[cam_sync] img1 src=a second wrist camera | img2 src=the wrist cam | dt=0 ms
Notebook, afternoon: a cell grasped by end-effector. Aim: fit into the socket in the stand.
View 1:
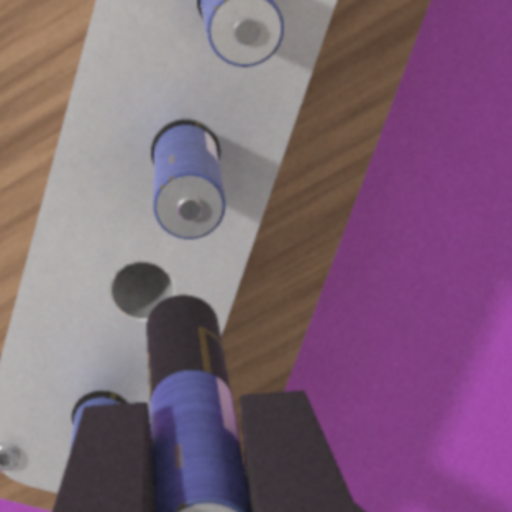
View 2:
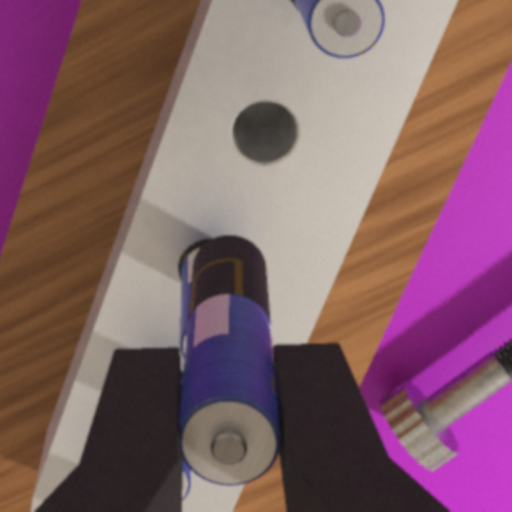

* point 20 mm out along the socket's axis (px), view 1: [140, 346]
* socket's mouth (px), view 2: [264, 133]
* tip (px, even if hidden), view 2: [229, 268]
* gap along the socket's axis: 31.3 mm
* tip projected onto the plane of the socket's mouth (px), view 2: [223, 183]
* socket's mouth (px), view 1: [142, 291]
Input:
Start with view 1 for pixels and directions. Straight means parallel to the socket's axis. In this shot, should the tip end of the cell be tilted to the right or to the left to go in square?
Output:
It should be tilted to the right.
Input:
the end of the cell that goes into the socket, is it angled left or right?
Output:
left
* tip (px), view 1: [182, 325]
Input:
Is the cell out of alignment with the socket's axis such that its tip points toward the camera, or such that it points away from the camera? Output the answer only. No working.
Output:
toward
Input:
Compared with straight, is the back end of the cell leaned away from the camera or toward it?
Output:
Away from the camera
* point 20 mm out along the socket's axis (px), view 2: [273, 178]
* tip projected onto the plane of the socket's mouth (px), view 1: [178, 241]
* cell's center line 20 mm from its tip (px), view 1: [191, 406]
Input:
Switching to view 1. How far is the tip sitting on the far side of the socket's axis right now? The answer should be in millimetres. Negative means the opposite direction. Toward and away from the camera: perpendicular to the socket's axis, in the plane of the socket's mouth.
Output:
-9.6
